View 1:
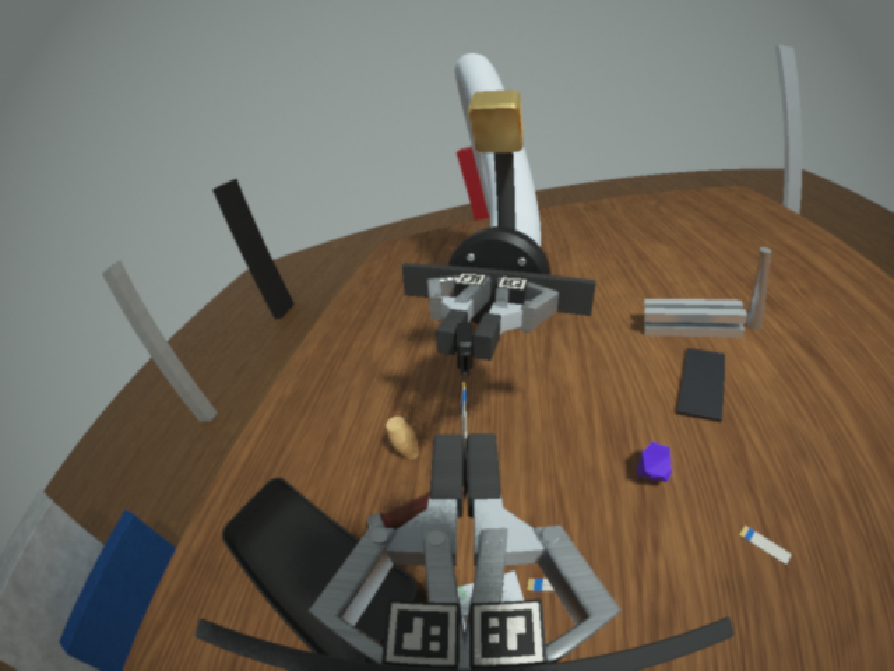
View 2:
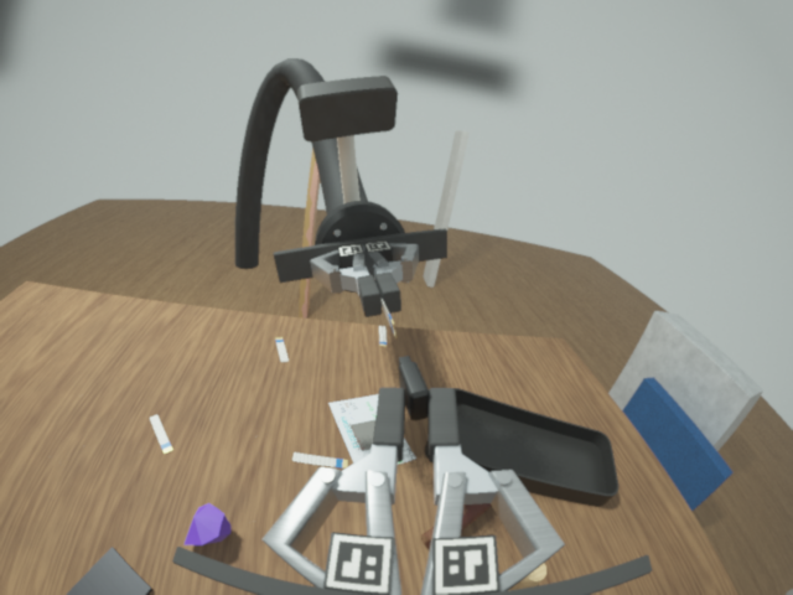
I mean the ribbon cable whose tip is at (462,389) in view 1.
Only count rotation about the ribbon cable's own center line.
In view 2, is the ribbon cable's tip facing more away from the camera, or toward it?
toward
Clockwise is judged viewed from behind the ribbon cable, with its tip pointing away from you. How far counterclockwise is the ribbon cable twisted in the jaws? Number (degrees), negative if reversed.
-7
